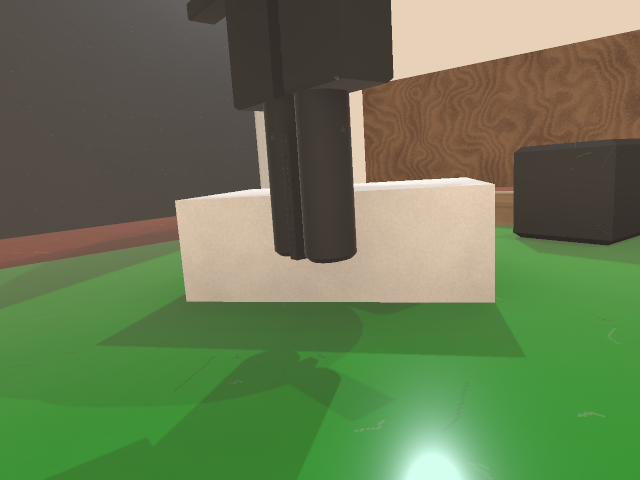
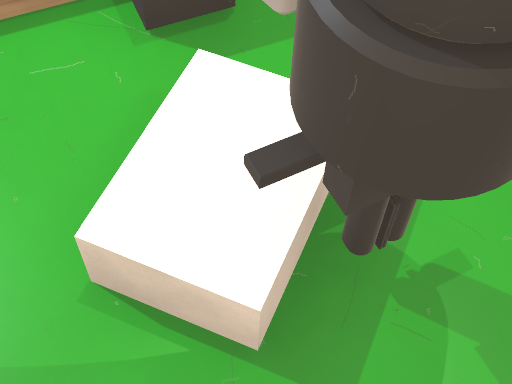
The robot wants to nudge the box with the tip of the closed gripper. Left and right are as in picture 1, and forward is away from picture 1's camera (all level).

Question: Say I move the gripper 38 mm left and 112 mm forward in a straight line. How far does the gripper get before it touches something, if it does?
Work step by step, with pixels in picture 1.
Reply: Path of the gripper's tip: (314, 255) to (246, 219)
Height above the table: 22 mm to 22 mm
After 18 mm, a finger hits the box at (289, 194).
Answer: About 18 mm
